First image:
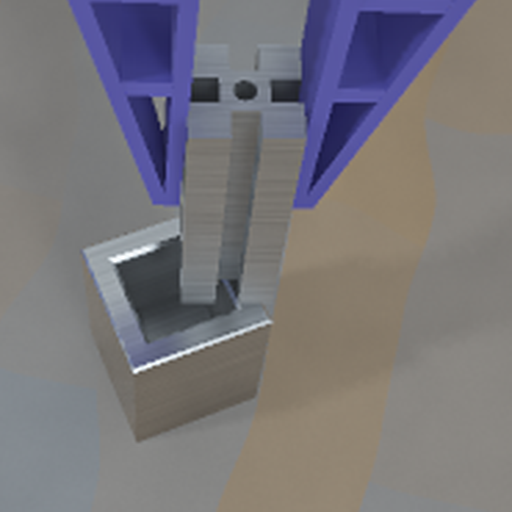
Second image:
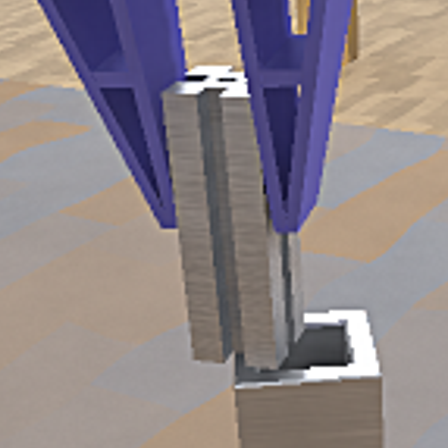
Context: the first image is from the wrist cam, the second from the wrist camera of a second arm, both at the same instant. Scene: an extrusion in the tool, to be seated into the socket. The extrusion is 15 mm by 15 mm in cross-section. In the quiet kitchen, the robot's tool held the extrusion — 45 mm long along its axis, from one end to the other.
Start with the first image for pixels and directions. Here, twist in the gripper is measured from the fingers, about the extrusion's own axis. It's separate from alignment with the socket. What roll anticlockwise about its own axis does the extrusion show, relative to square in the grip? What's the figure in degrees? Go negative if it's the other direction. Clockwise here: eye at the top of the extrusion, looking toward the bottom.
0
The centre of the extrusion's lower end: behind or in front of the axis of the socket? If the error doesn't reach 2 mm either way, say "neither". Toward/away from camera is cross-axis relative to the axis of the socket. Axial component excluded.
behind
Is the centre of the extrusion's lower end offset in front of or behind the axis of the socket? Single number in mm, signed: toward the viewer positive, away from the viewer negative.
-4
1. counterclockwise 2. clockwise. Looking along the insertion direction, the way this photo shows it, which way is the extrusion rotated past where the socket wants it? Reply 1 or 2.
2
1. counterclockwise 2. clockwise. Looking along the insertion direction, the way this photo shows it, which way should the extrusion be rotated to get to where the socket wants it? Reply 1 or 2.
1
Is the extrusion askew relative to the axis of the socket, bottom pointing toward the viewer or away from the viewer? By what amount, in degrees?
0 degrees
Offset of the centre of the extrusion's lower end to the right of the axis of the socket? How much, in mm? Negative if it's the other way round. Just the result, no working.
8
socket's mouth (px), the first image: [175, 284]
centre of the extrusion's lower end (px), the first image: [225, 262]
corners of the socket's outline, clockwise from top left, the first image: [114, 261], [200, 231], [237, 307], [148, 339]
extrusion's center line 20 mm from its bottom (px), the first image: [232, 196]
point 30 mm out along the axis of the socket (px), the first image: [178, 183]
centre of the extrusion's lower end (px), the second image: [250, 344]
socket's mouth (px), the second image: [303, 345]
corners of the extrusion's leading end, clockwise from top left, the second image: [225, 320], [305, 328], [277, 369], [193, 360]
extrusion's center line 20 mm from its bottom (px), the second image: [240, 235]
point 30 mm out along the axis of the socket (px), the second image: [293, 178]
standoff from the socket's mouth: 1 mm
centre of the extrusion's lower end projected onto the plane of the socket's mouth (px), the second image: [250, 349]
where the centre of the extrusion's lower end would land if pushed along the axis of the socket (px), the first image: [225, 265]
